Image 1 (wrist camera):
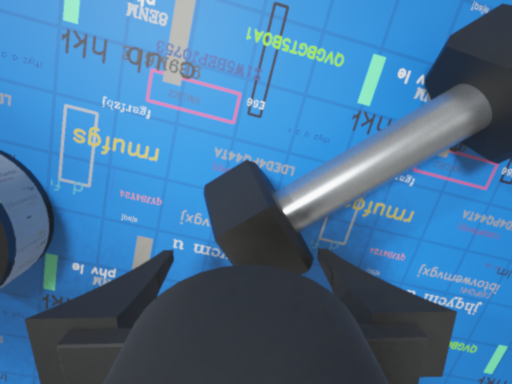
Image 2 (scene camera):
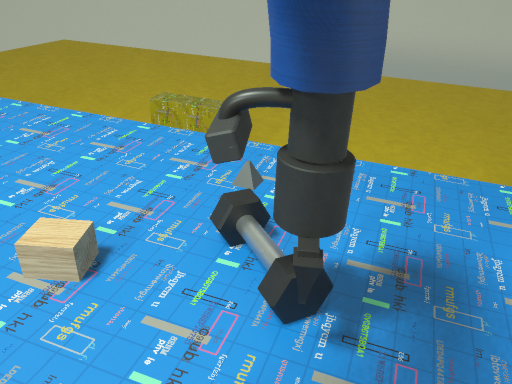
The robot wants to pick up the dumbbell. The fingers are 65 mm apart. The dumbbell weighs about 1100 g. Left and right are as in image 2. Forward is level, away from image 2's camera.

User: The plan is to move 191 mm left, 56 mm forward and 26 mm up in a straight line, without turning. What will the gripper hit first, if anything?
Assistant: Nothing
